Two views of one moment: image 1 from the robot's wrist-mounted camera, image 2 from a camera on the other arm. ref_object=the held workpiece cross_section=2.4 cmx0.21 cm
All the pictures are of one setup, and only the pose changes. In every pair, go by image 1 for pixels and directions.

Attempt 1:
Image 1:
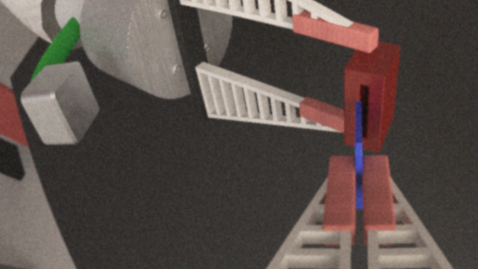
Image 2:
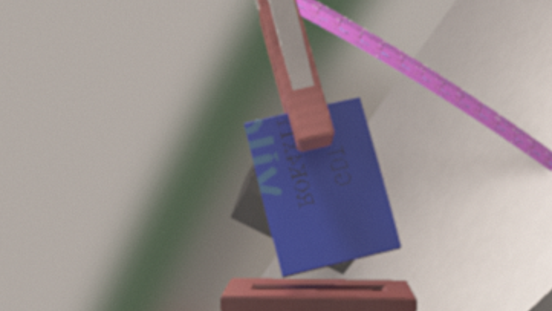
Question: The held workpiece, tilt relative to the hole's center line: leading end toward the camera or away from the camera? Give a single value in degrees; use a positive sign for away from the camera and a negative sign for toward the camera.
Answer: 20.0
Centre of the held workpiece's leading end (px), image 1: [358, 130]

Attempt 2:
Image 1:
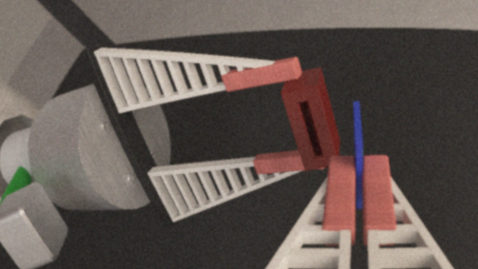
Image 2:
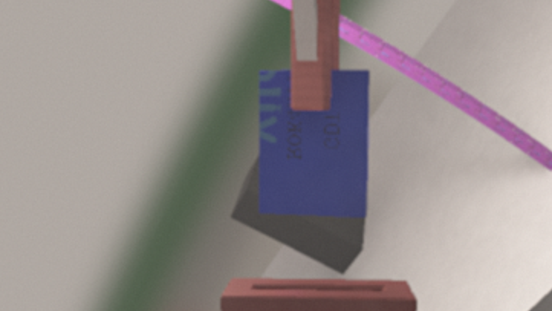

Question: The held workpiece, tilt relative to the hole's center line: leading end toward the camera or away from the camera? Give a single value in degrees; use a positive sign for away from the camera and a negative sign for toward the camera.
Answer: -0.2

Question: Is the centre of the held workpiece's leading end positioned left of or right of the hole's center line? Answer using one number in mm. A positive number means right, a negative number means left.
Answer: 17.9
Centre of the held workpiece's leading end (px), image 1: [356, 130]

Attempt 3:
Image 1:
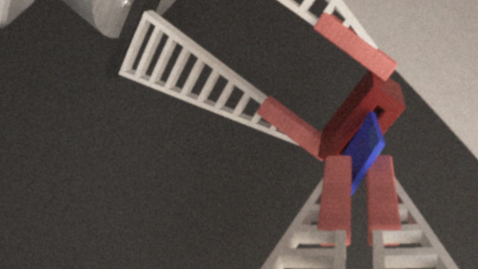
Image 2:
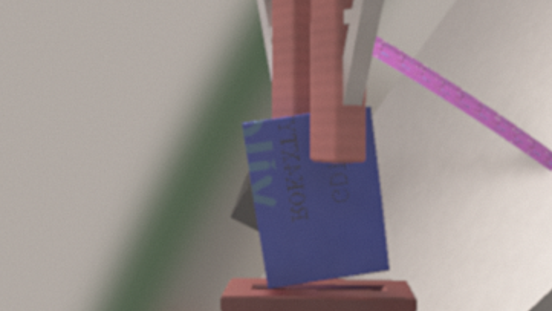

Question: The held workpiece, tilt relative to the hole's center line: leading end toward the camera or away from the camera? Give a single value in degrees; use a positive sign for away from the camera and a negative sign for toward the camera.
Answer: 7.7

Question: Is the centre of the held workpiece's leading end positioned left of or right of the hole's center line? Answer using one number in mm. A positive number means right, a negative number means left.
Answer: -1.6
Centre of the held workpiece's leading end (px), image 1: [356, 138]

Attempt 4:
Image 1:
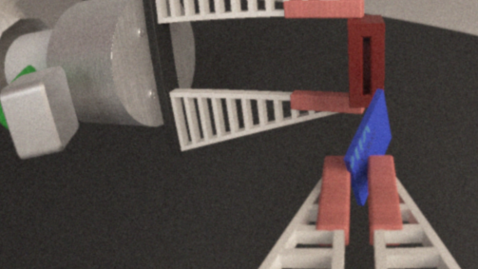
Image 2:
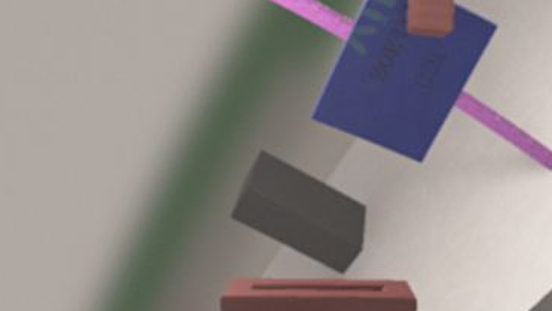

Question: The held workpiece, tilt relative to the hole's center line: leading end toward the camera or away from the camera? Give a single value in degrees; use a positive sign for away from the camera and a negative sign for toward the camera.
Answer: -21.6

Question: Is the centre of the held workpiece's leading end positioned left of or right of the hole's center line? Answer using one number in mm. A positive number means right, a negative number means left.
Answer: 4.8
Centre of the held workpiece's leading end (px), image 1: [384, 114]

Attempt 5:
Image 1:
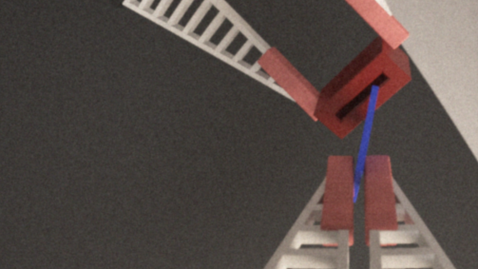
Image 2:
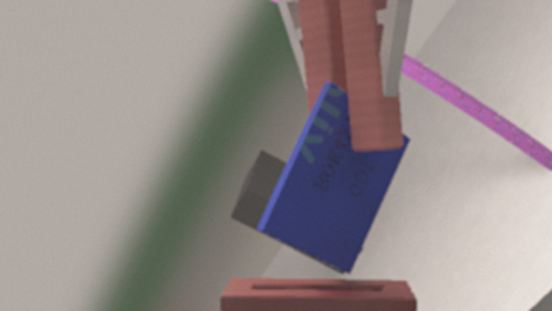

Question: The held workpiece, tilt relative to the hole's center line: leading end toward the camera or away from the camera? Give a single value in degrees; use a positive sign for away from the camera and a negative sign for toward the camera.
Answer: -26.9

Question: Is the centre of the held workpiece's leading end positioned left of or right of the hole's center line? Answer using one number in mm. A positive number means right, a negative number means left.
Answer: 4.2
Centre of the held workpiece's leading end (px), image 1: [371, 106]

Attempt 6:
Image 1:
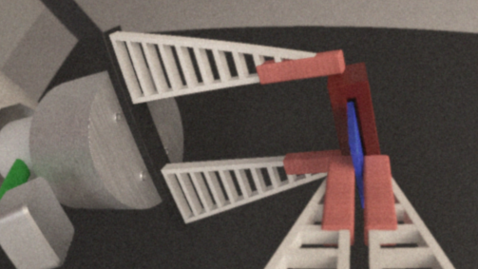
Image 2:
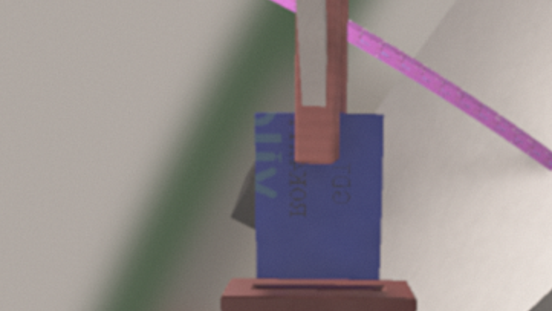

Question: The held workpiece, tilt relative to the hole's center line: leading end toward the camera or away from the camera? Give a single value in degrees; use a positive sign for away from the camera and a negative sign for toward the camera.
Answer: 0.0

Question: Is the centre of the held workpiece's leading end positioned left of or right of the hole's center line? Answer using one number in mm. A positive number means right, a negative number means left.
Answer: -0.4
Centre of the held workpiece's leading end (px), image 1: [355, 131]
